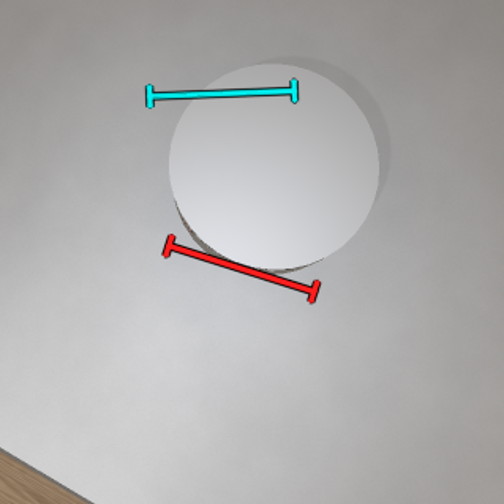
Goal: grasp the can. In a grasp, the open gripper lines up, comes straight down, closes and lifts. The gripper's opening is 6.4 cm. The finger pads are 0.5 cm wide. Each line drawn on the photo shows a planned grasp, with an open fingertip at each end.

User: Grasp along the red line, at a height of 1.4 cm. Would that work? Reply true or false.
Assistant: false
